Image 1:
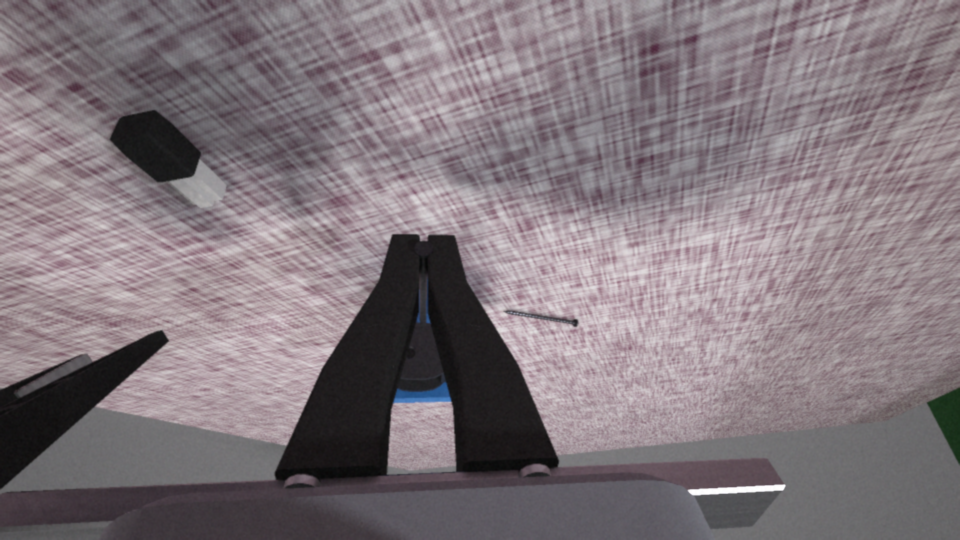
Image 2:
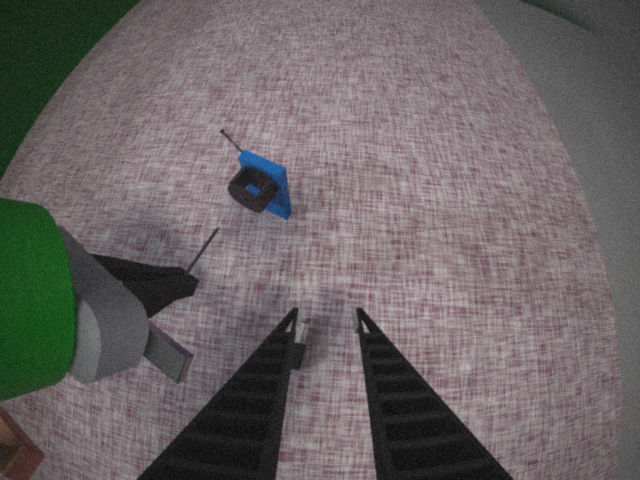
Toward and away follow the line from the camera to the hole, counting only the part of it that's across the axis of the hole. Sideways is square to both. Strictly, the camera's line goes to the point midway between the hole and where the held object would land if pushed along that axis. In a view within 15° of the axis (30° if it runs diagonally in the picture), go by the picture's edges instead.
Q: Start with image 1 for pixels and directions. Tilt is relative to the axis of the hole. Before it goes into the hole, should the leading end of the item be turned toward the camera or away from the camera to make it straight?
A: away
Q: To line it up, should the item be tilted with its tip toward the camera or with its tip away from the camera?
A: Tilt it 2° with its tip away from the camera.
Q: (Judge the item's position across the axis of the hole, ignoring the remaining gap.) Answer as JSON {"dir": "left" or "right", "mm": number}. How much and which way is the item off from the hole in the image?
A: {"dir": "right", "mm": 6}
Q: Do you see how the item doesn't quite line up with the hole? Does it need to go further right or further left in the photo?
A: It needs to go further left.
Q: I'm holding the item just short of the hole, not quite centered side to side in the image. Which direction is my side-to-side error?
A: Rightward.
